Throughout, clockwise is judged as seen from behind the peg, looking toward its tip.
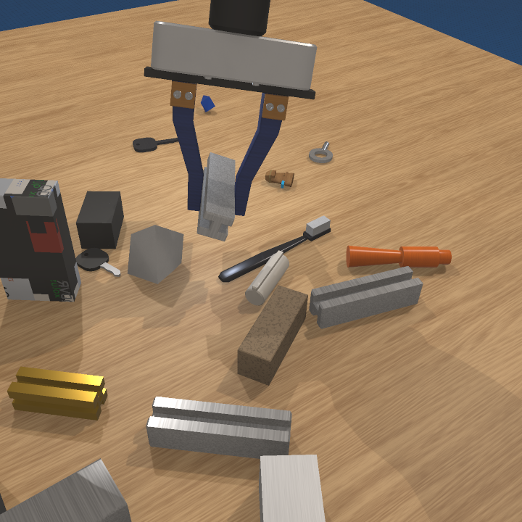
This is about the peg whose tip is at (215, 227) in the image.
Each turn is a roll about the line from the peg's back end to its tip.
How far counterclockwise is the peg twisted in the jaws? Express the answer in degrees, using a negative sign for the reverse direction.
+12

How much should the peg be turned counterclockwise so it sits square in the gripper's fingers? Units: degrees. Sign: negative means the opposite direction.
-12
